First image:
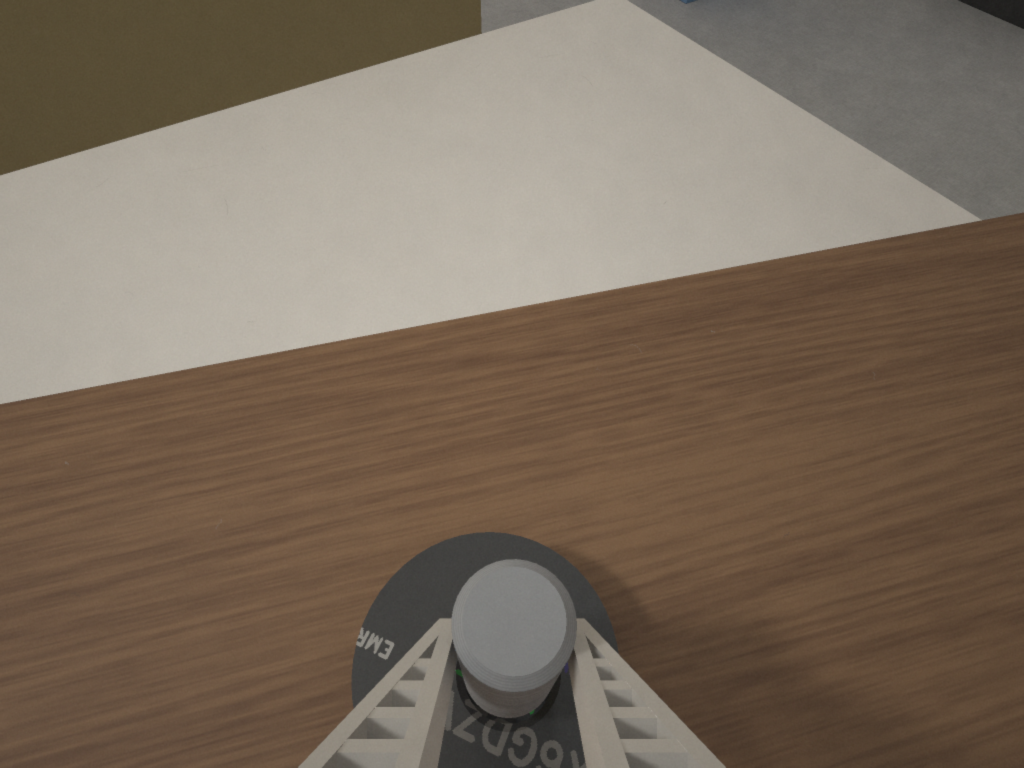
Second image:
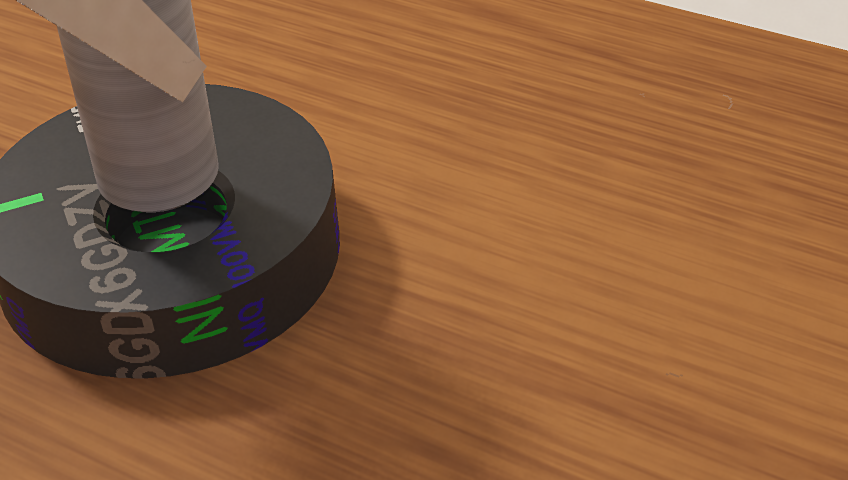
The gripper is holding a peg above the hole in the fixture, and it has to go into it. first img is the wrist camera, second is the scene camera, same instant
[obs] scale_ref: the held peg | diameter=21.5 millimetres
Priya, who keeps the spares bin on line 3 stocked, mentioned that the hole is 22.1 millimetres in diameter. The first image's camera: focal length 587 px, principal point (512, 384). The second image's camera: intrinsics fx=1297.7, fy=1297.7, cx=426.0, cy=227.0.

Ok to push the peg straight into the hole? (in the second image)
Yes. It's lined up and straight, so guide it straight in.
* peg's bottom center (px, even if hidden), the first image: (508, 666)
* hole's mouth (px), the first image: (508, 670)
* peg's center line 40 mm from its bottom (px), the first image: (513, 628)
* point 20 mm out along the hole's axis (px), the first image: (509, 655)
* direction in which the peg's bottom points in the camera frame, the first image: [-0.03, 0.57, 0.82]
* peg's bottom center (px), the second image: (159, 179)
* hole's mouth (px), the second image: (164, 204)
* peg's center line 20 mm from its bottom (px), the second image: (140, 88)
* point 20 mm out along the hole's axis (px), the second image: (144, 115)
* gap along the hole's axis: 6 mm
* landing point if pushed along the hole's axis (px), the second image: (164, 204)
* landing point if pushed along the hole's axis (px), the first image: (508, 670)
